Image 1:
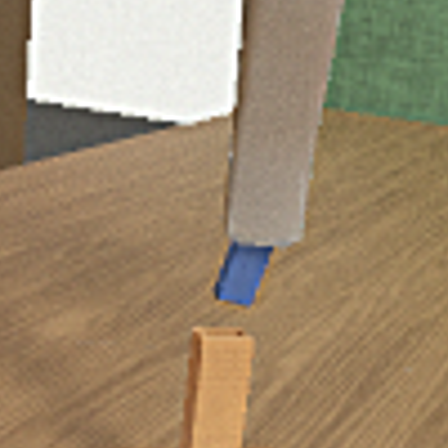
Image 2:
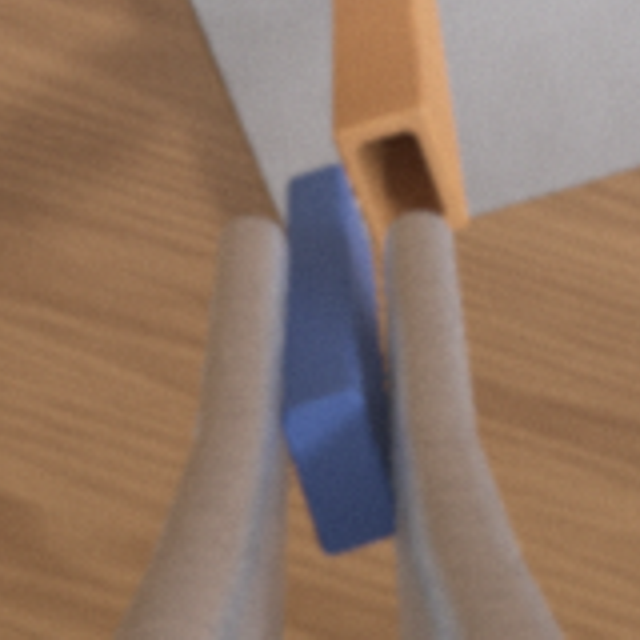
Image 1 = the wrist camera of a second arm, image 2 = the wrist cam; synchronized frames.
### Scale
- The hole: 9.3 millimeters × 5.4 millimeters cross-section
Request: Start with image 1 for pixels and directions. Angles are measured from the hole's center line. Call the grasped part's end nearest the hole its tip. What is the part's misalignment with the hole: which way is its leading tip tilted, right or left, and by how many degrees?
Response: Left, 14 degrees
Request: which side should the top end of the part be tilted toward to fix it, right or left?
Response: left
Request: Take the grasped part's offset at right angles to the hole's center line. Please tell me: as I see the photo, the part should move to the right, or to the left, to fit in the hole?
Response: To the left
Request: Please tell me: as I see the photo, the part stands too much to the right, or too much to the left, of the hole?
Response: Too much to the right
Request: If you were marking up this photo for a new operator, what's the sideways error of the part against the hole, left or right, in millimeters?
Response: Right, 0.9 mm
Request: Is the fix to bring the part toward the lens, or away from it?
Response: Toward the lens, 5.9 mm.
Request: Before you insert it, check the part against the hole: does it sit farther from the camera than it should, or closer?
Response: Farther
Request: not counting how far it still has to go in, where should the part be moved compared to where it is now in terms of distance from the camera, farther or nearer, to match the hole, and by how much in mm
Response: nearer, 5.9 mm
